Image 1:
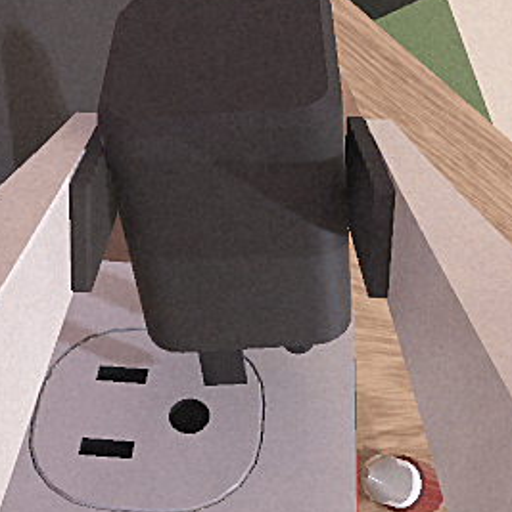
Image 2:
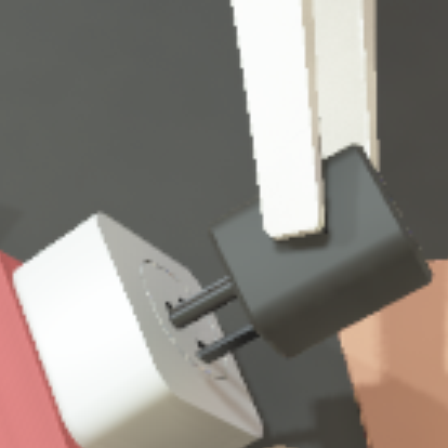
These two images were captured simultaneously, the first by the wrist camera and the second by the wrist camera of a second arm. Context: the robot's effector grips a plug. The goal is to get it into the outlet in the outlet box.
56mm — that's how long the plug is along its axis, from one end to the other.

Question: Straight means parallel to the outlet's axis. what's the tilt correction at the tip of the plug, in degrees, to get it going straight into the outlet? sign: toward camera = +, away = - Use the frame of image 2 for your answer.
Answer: -6°
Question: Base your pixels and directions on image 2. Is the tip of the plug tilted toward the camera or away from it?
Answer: toward
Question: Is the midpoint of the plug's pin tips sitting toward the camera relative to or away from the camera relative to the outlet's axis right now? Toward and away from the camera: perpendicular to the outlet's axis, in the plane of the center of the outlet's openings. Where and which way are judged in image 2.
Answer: toward
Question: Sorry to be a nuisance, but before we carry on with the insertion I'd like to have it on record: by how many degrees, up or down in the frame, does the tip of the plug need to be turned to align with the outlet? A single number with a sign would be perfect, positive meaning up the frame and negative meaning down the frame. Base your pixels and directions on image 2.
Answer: -3°
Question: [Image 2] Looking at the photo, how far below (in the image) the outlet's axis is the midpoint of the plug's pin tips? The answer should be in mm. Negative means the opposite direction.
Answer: 1.5
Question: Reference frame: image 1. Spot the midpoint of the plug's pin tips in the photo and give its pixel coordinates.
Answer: [260, 345]
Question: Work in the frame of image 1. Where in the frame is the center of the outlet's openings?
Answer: [149, 412]
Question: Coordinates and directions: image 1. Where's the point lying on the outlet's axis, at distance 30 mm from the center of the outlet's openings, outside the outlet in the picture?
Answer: [141, 272]
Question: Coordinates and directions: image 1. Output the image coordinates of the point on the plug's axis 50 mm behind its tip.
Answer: [224, 82]
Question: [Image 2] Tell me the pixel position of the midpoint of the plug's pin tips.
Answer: [182, 329]
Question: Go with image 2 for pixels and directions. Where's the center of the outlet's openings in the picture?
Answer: [185, 319]
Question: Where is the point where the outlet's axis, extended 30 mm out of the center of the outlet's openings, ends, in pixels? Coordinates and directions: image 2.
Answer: [288, 254]
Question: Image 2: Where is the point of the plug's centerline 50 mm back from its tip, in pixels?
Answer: [376, 222]
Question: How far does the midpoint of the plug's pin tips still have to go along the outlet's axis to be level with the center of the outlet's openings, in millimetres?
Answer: 3.8 mm
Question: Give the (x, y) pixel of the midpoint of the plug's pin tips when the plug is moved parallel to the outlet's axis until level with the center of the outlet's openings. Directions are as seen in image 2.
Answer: [168, 338]
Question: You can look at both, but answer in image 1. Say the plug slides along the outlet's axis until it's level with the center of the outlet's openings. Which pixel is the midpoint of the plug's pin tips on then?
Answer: [259, 361]
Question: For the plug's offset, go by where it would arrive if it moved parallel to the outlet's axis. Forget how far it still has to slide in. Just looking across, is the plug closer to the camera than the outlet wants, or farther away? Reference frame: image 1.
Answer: farther away
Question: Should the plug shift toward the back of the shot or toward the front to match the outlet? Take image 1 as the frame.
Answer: Toward the front
